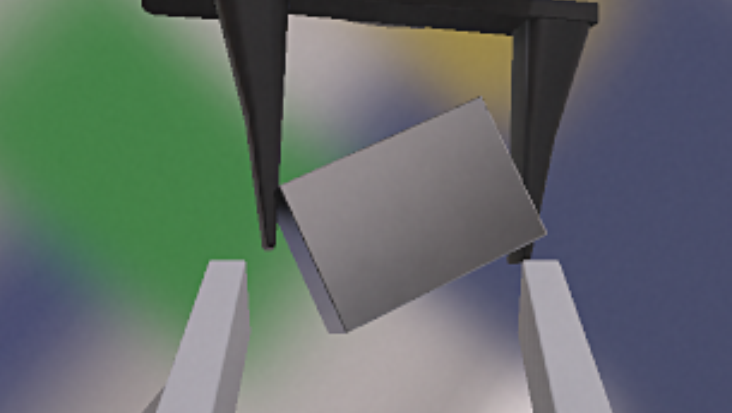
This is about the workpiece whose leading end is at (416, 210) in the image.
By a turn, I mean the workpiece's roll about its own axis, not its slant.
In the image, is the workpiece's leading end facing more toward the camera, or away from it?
Toward

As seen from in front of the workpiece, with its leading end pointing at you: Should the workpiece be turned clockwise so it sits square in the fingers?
Yes

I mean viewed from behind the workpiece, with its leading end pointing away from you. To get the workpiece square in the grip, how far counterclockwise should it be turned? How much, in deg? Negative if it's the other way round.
+28
